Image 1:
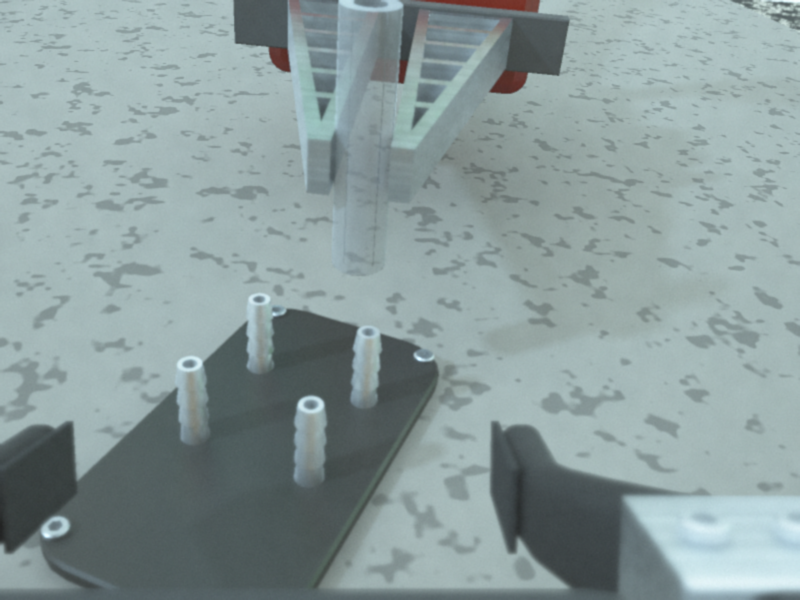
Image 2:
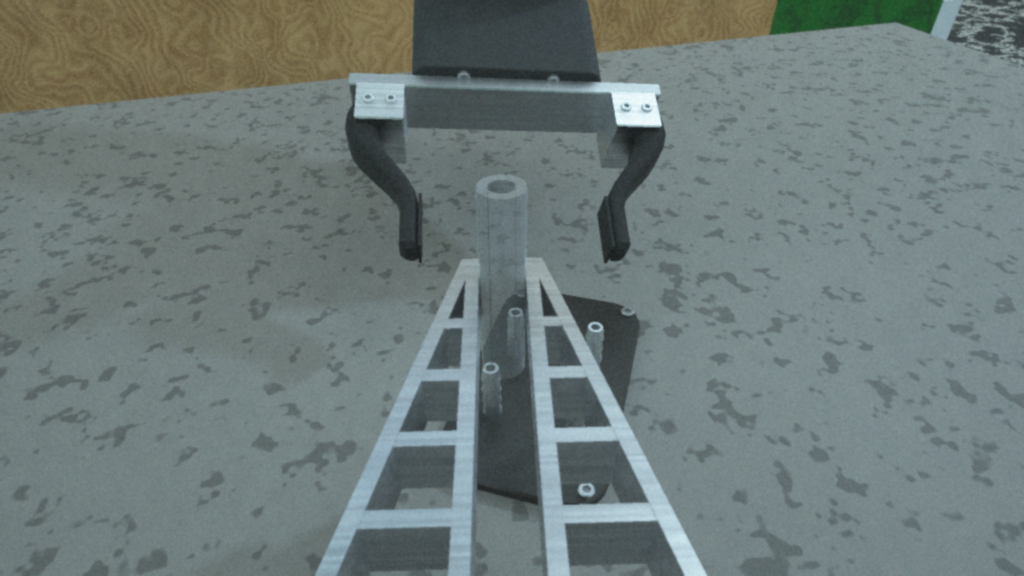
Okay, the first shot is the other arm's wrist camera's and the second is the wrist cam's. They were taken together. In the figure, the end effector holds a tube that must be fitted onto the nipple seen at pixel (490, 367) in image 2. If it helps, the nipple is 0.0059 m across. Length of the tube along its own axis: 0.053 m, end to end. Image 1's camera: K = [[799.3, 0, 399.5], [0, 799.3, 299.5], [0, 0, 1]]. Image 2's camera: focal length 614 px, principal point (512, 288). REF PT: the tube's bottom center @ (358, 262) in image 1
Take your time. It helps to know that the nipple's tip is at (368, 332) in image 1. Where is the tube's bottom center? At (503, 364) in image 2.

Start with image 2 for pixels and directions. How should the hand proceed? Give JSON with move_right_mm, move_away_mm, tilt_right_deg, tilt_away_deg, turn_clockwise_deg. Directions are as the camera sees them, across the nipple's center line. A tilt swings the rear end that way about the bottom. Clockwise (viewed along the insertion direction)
{"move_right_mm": -3.6, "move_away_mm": 9.7, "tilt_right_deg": 0, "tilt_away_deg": -1, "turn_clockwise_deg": 0}
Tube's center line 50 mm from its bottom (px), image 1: (370, 21)
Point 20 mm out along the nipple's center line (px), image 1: (374, 248)
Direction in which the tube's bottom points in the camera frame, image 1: [-0.07, 0.83, 0.55]
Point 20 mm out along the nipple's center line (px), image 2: (488, 315)
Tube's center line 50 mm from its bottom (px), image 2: (501, 199)
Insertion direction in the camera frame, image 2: [0.01, 0.79, 0.61]
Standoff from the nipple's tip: 10.8 mm
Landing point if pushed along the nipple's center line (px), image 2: (504, 392)
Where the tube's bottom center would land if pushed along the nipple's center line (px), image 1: (355, 305)
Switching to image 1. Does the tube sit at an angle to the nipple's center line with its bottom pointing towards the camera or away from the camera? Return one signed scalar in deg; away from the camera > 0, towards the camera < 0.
1
